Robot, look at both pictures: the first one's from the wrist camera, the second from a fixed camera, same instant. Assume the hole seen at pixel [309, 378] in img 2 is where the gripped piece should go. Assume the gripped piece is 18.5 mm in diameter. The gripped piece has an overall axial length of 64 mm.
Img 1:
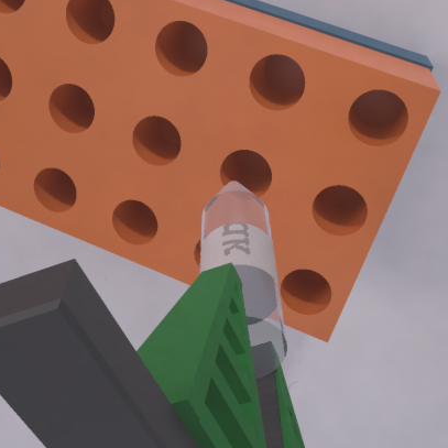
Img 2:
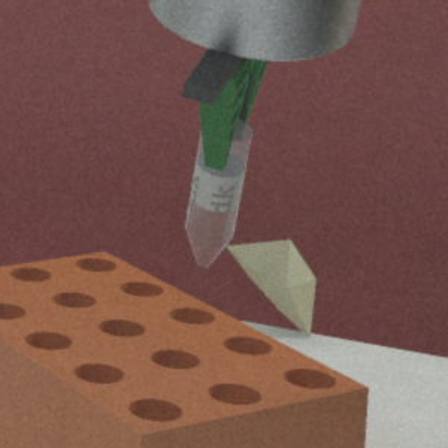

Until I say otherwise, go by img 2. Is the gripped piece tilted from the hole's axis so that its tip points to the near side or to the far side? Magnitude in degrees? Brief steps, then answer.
If it were straight, the gripped piece would be seen about 72° from end-on
It's seen about 54° from end-on
Its back end leans 72 - 54 = 18° to the near side, so its tip points to the far side
=> far side, 18°

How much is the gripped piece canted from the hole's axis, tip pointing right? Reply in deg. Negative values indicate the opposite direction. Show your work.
Tip at [203, 264]
30 mm back along its center line: [214, 201]
If it were straight, that would be at [206, 190]
The difference has a component of 9.0 px right
At about 2.64 px/mm, that's 9.0 / 2.64 = 3.4 mm
Its back end leans asin(3.4 / 30) = 7° that way, so its tip points left
=> -7

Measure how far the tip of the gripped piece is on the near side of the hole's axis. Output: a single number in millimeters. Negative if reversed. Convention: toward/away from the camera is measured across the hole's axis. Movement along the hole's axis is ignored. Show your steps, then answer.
Img 2: tip at [203, 264], hole at [309, 378]
Img 1: tip at [233, 187], hole at [377, 118]
Let g be the gap along the axis, d the offset away from img 2's camera, and s the offset to the right in img 2
s ≈ -42.3 mm
In img 2 it looks 38.5 mm out along the axis: 0.93 g + 0.37 d + 0.01 s = 38.5
In img 1 it looks 21.0 mm out along the axis: 0.22 g - 0.85 d - 0.47 s = 21.0
Solving: g = 38.4 mm, d = 8.6 mm
=> -8.6

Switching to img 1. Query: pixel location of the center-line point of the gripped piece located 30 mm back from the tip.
[236, 248]

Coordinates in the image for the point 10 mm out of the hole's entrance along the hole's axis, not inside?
[377, 125]

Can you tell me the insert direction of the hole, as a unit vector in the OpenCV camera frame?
[0.26, -0.30, 0.92]

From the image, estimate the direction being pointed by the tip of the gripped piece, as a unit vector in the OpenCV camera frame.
[-0.01, -0.49, 0.87]

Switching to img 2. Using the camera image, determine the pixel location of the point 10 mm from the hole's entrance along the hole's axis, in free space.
[311, 354]

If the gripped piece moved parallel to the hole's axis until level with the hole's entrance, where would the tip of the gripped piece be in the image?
[198, 357]

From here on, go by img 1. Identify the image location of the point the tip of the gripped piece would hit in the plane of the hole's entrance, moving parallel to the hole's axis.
[258, 152]

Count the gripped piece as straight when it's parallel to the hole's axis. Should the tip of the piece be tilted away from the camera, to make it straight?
Yes

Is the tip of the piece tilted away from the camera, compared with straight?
No

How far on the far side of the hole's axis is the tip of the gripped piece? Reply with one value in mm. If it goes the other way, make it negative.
27.3
